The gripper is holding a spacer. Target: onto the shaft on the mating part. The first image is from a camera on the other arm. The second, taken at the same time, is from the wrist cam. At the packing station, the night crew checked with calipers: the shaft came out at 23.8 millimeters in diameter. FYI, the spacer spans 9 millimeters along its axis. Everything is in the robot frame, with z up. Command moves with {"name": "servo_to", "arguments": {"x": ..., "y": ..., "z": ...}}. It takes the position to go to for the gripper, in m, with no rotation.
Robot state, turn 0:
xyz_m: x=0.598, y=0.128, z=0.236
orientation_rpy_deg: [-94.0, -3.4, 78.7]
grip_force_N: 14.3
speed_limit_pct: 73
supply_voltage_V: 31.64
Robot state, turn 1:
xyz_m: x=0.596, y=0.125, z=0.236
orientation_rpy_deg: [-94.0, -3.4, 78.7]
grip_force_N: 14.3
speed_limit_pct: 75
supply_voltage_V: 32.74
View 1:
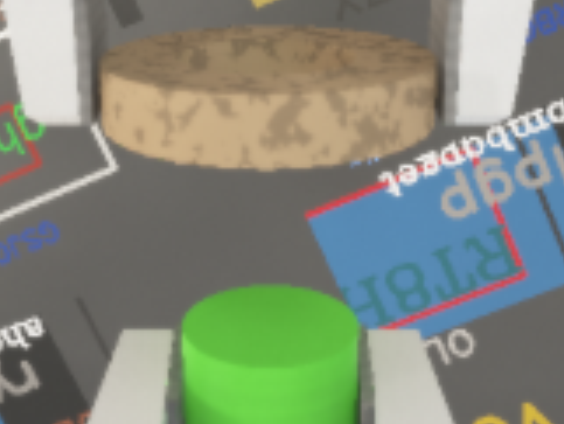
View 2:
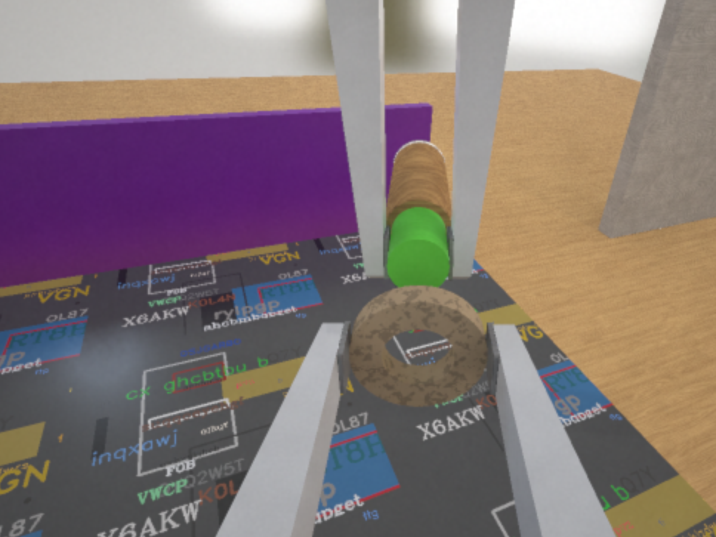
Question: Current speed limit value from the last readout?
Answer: 75%
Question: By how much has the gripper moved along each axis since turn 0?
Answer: x=-0.002, y=-0.003, z=0.000
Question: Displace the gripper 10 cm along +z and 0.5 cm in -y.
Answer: {"name": "servo_to", "arguments": {"x": 0.596, "y": 0.120, "z": 0.336}}
